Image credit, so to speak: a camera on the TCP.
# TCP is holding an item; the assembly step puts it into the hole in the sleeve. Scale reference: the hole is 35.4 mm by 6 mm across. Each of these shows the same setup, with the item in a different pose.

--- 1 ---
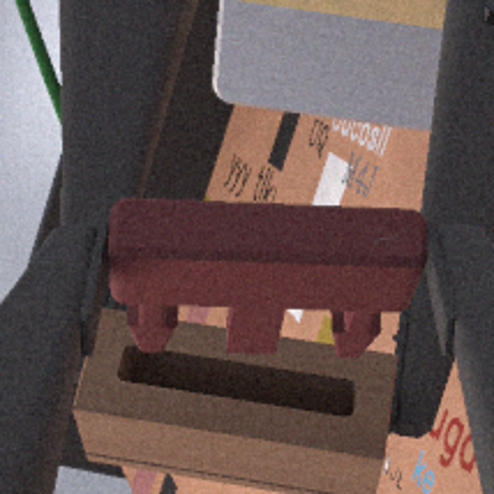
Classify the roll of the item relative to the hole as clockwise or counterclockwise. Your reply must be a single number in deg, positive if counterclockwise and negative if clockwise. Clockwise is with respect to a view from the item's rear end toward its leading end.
10
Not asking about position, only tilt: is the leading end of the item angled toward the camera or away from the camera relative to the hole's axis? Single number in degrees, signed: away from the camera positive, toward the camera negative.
1
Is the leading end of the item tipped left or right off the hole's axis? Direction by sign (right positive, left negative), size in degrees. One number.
-4
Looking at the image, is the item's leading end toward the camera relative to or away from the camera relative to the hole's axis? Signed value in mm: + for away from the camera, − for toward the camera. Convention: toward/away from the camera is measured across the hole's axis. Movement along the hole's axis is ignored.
1.2
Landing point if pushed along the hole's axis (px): (250, 372)
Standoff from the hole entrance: 12.2 mm

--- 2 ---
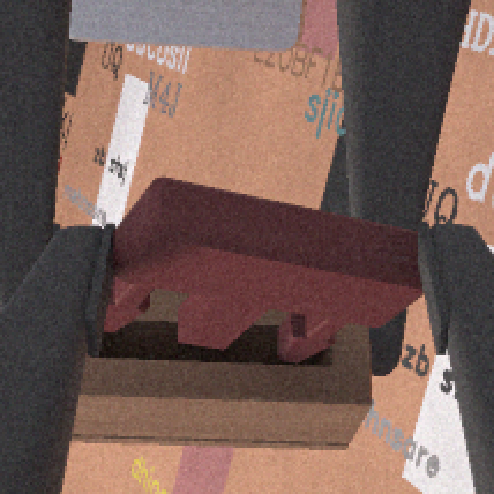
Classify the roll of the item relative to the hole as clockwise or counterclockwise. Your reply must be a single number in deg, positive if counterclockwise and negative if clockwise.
0
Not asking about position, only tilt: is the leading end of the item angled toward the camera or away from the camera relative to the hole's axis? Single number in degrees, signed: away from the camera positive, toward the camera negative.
-5
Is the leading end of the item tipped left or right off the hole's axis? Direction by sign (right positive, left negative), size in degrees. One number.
-18
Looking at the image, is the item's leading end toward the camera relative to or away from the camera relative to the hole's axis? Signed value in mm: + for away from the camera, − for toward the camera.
-0.5
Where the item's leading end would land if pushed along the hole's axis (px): (197, 343)
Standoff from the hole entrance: 5.1 mm

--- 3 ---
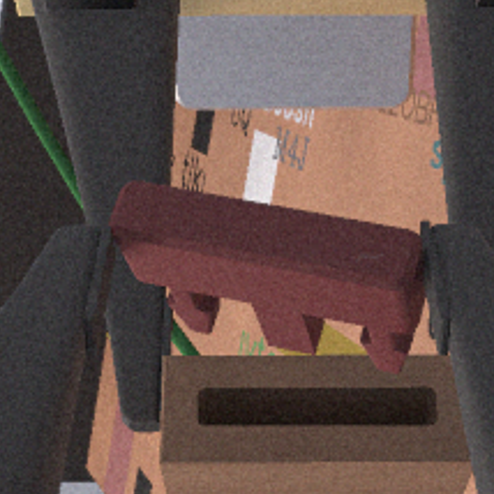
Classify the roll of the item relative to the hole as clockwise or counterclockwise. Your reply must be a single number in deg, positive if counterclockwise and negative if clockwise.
-16
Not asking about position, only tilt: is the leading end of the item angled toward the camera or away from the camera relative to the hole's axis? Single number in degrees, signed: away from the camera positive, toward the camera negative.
1
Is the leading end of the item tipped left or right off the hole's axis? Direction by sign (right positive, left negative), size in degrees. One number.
9
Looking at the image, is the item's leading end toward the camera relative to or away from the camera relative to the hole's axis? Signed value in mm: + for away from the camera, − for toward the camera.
5.3
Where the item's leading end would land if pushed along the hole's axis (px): (295, 371)
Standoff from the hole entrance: 13.7 mm

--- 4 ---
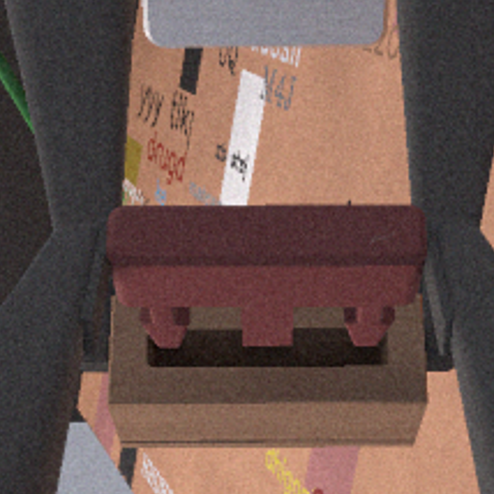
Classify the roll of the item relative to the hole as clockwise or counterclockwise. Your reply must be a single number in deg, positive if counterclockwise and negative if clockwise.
0
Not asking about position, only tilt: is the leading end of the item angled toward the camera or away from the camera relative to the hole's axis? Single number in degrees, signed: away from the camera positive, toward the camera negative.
0
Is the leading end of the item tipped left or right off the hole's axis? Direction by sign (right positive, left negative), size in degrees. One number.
0
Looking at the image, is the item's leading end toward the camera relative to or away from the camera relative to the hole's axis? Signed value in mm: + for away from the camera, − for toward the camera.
0.0
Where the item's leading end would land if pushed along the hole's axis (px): (267, 347)
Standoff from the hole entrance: 7.1 mm

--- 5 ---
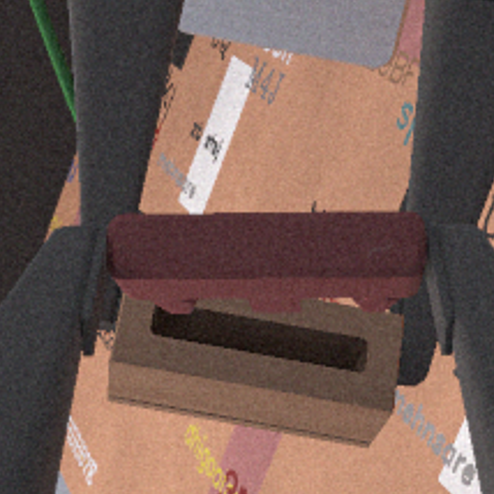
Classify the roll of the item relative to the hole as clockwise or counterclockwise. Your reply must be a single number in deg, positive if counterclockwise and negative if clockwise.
9
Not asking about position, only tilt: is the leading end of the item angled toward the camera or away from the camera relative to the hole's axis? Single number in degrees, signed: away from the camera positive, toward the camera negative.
13
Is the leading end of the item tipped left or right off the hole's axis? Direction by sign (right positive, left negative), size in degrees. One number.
6
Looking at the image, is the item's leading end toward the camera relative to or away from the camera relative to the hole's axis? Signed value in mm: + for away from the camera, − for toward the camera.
-3.3
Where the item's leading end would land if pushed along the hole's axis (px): (256, 355)
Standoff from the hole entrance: 26.7 mm

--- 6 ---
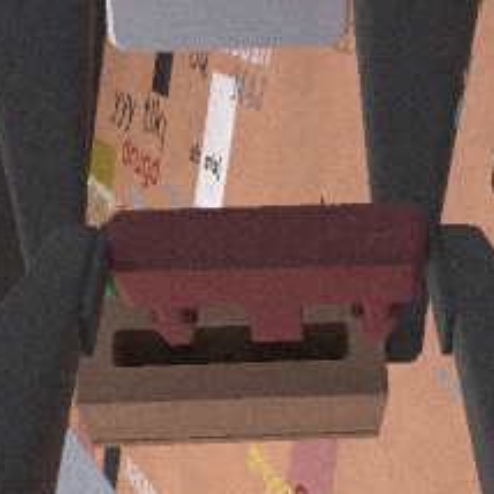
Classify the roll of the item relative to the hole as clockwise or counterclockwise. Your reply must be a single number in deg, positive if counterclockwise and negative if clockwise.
-2
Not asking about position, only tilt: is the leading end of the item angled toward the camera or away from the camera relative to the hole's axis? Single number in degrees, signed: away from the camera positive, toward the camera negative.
2
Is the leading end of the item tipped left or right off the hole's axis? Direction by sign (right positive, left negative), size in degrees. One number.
3
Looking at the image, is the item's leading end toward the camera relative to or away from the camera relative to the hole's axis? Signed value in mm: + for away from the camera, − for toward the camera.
-1.4
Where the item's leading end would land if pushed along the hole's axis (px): (277, 351)
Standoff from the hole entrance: 11.0 mm

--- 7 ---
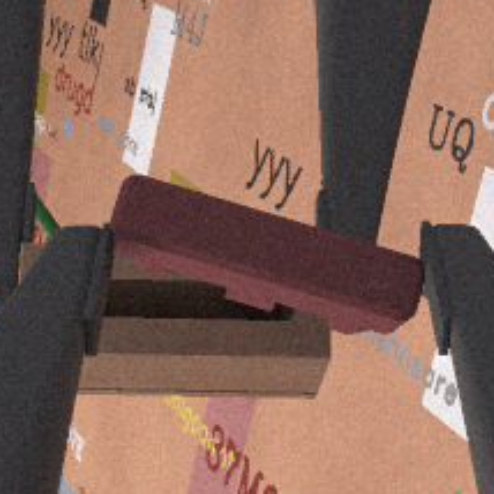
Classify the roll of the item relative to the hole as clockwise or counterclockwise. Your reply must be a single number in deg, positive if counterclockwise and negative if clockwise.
-15
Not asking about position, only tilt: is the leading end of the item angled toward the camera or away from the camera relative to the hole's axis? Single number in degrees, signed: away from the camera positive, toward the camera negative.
11
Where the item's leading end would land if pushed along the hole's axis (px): (249, 304)
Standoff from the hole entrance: 7.1 mm

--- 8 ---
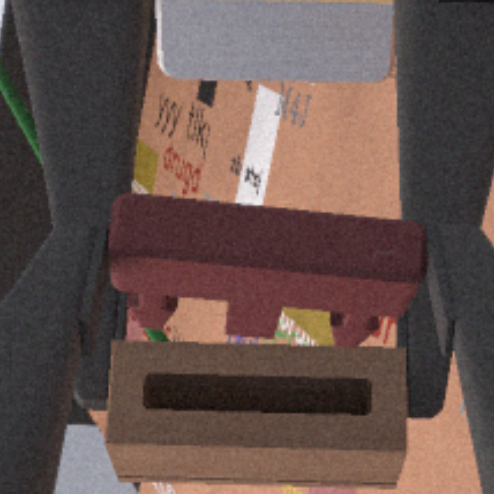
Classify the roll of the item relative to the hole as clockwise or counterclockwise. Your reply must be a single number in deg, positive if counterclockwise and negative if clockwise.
-2
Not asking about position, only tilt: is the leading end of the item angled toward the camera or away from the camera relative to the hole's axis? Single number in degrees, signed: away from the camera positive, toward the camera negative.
3
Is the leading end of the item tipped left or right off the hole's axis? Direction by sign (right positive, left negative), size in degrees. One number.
-5
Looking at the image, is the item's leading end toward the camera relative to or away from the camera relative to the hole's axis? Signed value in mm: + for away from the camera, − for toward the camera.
3.9
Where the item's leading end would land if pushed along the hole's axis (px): (252, 370)
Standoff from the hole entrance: 20.8 mm
